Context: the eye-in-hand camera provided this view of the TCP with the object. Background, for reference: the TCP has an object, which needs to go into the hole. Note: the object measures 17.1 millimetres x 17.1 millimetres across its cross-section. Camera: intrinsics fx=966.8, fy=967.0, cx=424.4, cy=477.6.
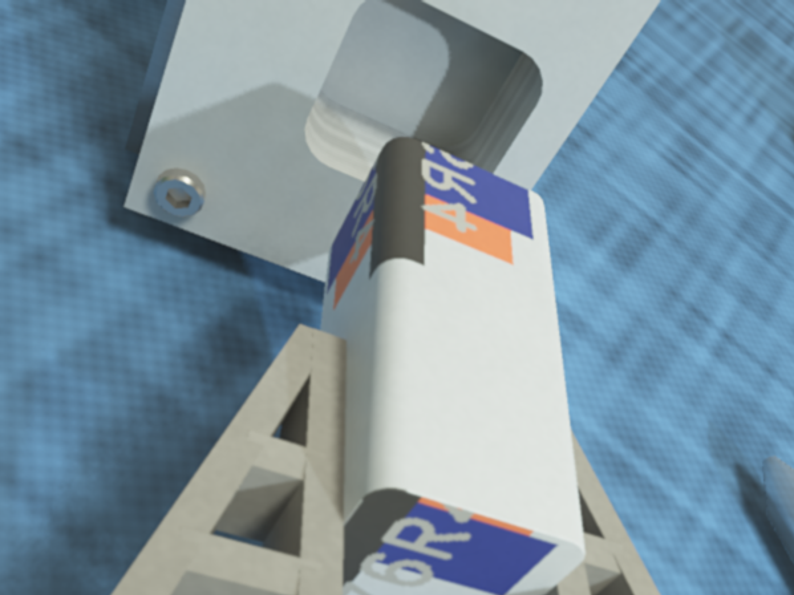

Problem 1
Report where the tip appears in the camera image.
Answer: [433, 232]
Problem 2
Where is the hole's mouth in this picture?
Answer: [421, 112]
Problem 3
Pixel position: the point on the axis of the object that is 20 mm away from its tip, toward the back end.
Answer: [433, 375]
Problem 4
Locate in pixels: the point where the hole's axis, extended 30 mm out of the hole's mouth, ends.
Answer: [420, 291]
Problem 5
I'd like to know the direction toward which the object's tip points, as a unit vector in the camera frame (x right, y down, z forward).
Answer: [0.00, -0.78, 0.62]
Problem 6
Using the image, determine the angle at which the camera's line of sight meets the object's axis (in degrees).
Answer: 37.2
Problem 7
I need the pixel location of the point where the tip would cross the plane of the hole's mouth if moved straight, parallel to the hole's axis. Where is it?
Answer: [433, 126]
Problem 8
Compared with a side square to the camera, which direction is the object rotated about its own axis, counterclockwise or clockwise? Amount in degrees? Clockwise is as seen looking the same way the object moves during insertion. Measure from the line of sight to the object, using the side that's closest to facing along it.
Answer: 26.9° clockwise
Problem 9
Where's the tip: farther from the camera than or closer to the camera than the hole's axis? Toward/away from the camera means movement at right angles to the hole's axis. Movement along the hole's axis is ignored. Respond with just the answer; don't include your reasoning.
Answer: Farther
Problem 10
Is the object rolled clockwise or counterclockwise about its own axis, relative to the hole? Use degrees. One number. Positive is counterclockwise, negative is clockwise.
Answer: 0.0
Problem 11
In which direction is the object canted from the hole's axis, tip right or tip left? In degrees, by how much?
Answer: 0.2° right
